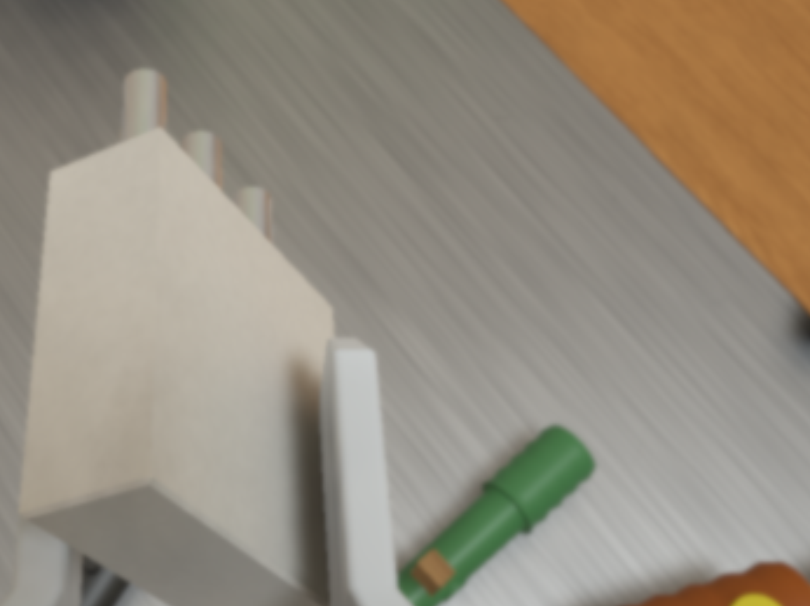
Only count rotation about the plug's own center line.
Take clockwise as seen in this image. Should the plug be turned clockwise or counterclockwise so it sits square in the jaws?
Clockwise
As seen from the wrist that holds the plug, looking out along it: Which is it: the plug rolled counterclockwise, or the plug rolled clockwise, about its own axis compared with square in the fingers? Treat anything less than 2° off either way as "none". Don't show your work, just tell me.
Counterclockwise
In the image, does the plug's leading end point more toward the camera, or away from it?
Away
